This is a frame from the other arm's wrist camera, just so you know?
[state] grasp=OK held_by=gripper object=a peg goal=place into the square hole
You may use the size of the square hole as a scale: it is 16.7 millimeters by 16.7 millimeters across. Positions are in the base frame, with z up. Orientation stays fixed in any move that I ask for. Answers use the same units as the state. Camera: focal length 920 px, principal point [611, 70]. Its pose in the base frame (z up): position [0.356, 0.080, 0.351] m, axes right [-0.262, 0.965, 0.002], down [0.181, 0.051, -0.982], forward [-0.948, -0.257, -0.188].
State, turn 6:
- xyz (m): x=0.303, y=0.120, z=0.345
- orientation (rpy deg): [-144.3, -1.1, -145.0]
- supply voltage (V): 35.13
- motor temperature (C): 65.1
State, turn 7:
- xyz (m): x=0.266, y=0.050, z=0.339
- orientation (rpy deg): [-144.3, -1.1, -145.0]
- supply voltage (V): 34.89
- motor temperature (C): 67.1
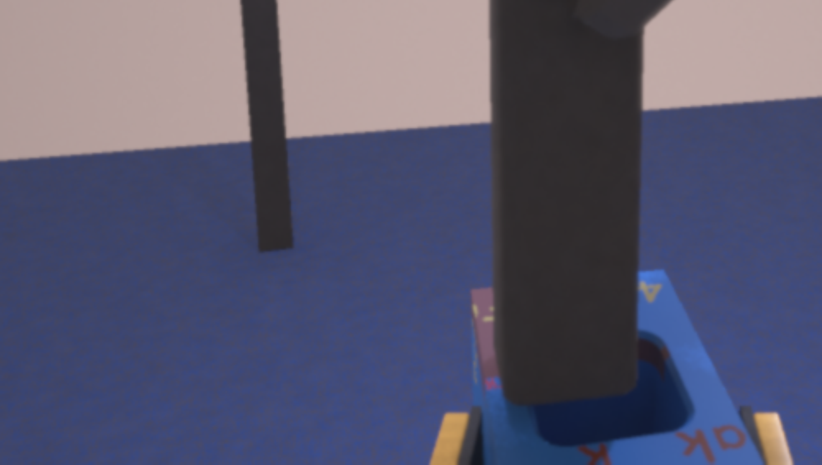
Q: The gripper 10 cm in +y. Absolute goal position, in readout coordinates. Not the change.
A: x=0.266, y=0.150, z=0.339
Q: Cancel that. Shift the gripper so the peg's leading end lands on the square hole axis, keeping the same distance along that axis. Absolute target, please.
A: x=0.265, y=0.055, z=0.339
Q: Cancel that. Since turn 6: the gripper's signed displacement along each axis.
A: x=-0.037, y=-0.070, z=-0.006
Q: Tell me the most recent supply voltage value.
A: 34.89 V
